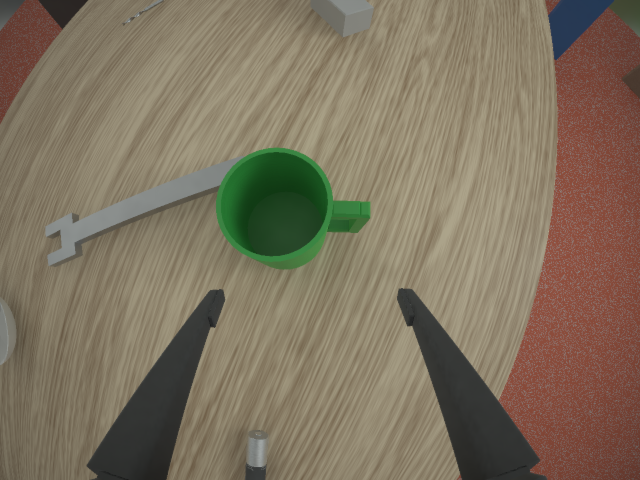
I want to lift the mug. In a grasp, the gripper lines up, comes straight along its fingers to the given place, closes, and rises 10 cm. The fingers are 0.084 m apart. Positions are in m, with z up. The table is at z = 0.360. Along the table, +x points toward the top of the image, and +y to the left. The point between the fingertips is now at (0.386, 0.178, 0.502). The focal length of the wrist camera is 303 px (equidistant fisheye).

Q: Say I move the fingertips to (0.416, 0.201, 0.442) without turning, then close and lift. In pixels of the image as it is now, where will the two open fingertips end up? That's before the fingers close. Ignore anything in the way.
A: (218, 248) and (339, 248)

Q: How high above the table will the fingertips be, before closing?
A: 0.082 m

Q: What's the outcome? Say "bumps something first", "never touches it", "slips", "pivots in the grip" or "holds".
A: slips

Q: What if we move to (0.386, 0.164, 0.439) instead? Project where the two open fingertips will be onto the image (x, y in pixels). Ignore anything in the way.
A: (271, 292) and (392, 290)

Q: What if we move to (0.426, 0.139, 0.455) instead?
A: (307, 231) and (432, 231)

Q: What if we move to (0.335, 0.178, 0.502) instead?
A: (227, 395) and (395, 393)

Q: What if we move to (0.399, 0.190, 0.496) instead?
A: (207, 268) and (372, 268)

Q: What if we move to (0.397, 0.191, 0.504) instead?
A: (199, 272) and (372, 272)

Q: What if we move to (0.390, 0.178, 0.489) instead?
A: (231, 286) and (390, 285)

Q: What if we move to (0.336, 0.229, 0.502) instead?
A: (141, 380) and (294, 394)
